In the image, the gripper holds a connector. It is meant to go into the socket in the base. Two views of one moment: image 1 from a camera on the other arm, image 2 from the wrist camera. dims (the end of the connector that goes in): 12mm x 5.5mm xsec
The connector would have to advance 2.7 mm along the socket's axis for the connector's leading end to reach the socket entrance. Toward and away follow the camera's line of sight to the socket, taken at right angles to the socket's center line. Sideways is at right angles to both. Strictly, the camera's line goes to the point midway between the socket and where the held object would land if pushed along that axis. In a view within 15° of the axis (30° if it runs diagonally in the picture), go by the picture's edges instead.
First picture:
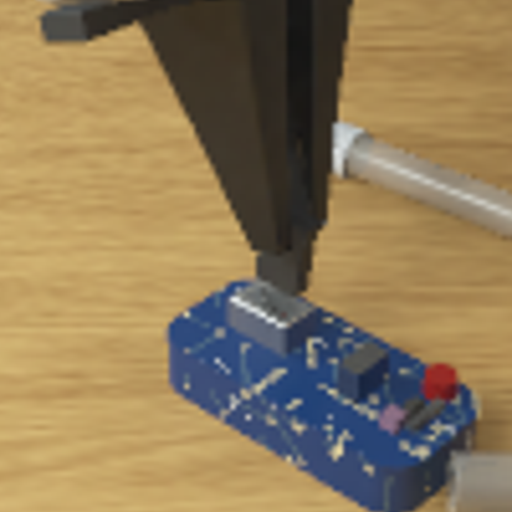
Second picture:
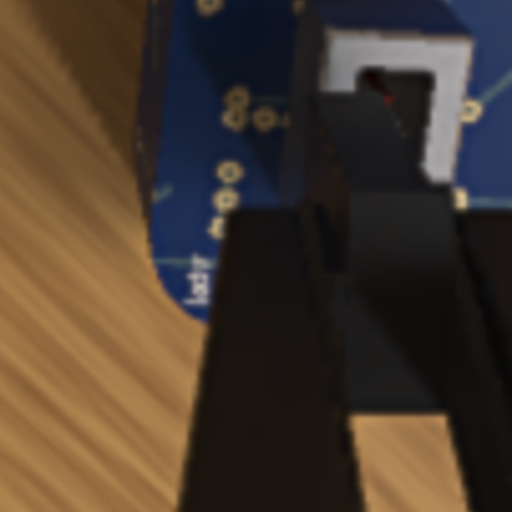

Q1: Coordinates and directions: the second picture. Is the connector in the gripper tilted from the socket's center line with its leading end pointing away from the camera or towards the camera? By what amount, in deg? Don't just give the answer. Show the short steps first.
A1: If it were straight, the connector would be seen about 30° from end-on
It's seen about 25° from end-on
Its rear end leans 30 - 25 = 5° towards the camera, so its leading end points away from the camera
Answer: 5 deg away
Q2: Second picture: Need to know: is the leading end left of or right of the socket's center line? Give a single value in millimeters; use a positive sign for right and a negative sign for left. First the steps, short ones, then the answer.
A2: Leading end at (342, 173), socket at (386, 148)
Gap along the axis ≈ 2.7 mm
Pushed straight in, it lands at (333, 155)
Its miss has a component of 50.0 px left
Scale that way ≈ 14.01 px/mm
Offset = 50.0 / 14.01 = 3.6 mm
Answer: -3.6
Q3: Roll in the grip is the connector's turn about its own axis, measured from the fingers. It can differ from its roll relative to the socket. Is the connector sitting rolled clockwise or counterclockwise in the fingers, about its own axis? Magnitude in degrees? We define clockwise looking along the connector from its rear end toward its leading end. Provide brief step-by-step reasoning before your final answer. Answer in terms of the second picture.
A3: Across its leading end, its midline runs from (302, 173) to (381, 173)
Square in the fingers, that would run from (302, 173) to (381, 173)
So it's rolled about 0°
Answer: 0 deg
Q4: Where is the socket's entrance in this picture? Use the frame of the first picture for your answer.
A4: (272, 301)
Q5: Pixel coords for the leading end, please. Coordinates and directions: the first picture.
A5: (281, 283)
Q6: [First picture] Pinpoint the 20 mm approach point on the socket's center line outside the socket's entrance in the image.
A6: (274, 228)
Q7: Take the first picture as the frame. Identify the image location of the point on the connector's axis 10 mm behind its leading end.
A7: (286, 247)
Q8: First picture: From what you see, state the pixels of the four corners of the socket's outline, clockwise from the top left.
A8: (243, 296), (260, 285), (301, 306), (284, 317)
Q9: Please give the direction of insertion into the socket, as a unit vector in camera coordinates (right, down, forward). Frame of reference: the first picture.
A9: [-0.09, 0.73, 0.68]
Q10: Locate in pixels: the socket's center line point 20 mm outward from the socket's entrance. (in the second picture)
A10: (473, 303)
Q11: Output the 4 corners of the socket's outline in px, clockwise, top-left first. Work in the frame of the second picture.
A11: (357, 65), (437, 69), (414, 229), (335, 226)
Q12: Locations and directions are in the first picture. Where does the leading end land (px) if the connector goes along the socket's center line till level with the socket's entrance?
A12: (280, 293)
